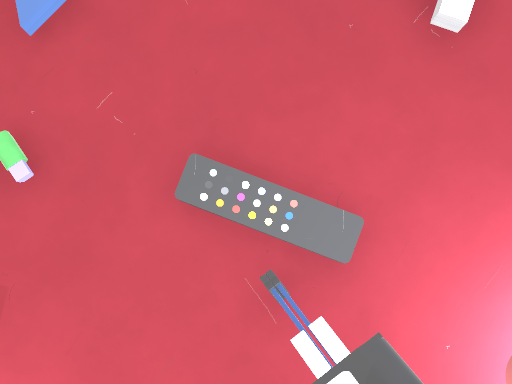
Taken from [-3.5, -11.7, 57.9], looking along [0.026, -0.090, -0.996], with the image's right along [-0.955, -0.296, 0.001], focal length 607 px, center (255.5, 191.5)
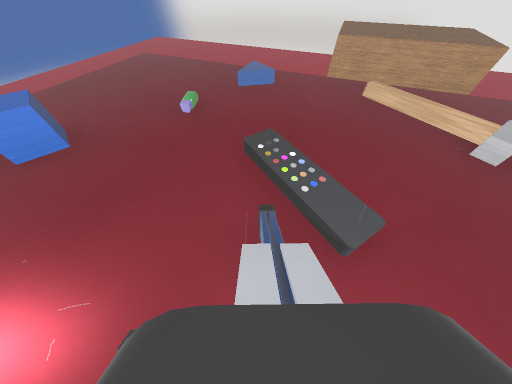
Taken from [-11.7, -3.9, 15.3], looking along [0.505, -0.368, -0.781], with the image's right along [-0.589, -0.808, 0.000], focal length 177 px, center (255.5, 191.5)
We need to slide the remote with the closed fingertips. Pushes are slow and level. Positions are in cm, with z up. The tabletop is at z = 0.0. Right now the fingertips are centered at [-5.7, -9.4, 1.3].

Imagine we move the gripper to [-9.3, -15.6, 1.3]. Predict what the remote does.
It slides, and turns counterclockwise by about 20° (seen from above).

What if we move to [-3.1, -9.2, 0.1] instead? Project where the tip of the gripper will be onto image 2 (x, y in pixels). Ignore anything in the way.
[248, 207]

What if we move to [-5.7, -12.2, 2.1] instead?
[289, 198]

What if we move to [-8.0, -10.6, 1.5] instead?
[293, 229]

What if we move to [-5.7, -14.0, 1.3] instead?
[301, 194]

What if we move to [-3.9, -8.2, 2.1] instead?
[243, 207]
